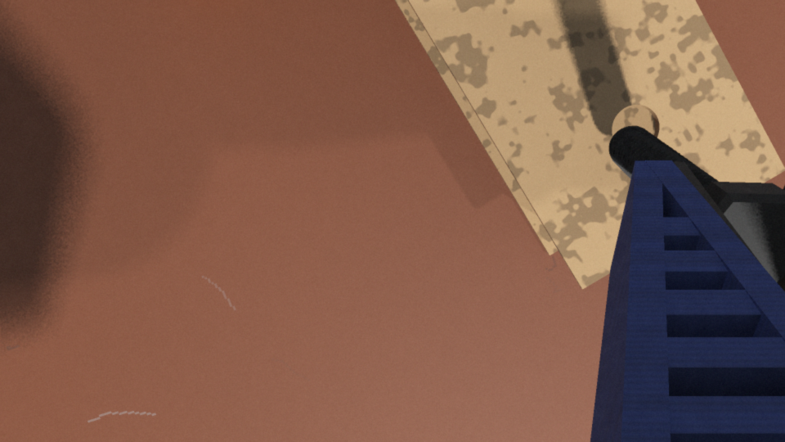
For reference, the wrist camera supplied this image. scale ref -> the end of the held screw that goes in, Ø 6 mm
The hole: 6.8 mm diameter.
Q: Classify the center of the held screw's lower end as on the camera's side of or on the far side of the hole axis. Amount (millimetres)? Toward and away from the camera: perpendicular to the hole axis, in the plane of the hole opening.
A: 1.8 mm to the camera's side

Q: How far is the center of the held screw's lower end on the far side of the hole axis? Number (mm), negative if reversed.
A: -1.8

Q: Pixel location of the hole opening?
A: (635, 128)

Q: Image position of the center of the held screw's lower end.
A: (629, 146)

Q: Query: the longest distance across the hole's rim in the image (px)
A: 49

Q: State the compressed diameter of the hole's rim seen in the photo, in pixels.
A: 46

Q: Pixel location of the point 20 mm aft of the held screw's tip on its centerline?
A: (683, 190)

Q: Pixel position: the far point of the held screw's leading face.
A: (650, 149)

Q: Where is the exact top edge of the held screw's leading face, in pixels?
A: (635, 125)

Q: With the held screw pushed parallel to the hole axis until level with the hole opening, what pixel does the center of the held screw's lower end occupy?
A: (619, 144)

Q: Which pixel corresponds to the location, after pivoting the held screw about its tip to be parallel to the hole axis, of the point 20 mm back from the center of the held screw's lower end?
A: (691, 158)
